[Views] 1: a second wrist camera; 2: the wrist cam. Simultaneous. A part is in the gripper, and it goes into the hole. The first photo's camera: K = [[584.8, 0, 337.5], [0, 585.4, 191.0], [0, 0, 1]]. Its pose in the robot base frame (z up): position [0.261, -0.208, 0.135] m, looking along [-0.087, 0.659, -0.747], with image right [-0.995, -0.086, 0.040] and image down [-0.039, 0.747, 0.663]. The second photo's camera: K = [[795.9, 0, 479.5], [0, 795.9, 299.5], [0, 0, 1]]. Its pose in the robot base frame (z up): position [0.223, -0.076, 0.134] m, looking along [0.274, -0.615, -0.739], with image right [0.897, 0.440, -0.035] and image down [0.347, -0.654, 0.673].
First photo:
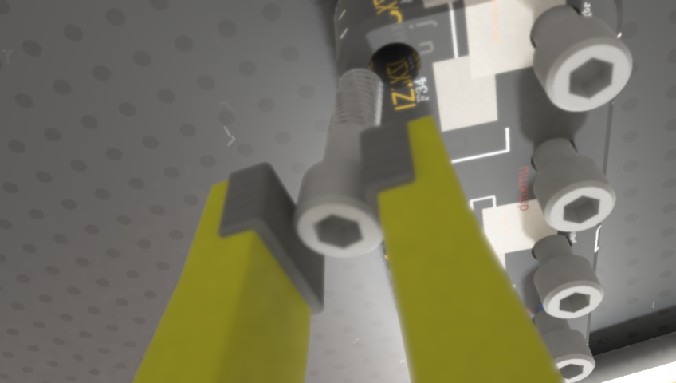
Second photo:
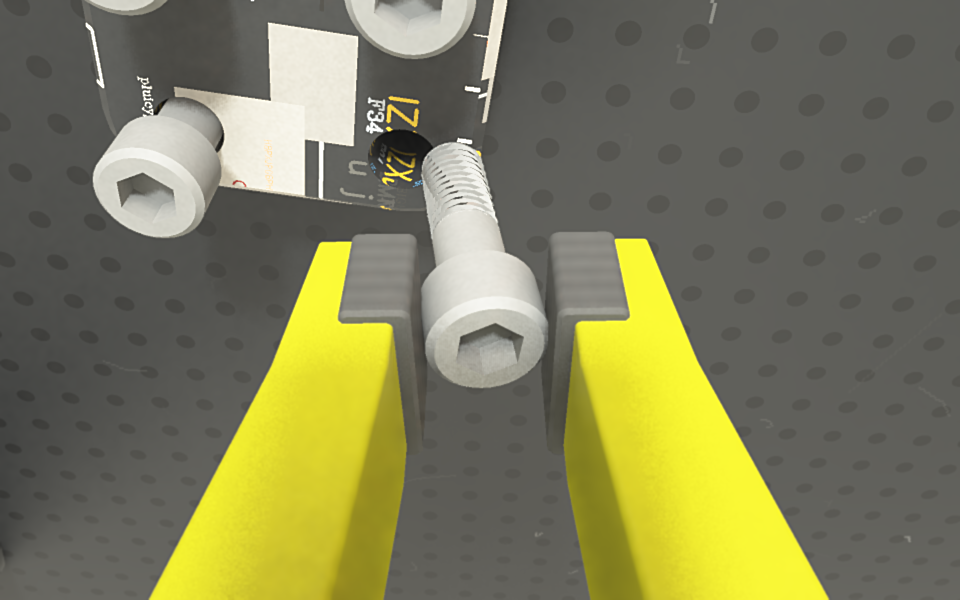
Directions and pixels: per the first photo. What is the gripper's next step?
Swing the part's tail end 10° right and 2° towards the camera, pivoting on its tip. Move the part 8 mm right and 2 mm towards the camera. Then slide it straight in.
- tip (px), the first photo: [360, 86]
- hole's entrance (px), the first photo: [394, 66]
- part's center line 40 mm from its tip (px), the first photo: [338, 227]
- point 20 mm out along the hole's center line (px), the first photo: [406, 119]
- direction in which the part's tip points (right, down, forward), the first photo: [0.12, -0.71, 0.69]
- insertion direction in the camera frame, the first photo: [-0.04, -0.66, 0.75]
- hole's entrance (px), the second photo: [402, 160]
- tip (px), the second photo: [451, 167]
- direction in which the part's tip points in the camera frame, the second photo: [-0.14, -0.66, 0.74]
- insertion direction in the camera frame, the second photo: [0.03, -0.67, 0.74]
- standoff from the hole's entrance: 3 mm
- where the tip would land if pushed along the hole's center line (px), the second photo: [452, 159]
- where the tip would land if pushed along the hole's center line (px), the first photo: [359, 80]
